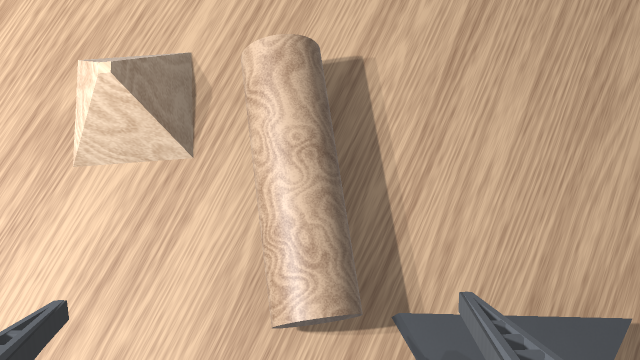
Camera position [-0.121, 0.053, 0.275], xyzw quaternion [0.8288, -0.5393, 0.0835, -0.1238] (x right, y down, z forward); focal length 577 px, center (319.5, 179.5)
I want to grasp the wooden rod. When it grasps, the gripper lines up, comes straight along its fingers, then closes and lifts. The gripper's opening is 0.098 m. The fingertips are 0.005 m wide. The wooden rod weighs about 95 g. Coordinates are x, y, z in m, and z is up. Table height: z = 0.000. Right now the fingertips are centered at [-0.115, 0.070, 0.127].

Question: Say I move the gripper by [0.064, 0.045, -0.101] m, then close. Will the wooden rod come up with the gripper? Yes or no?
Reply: Yes
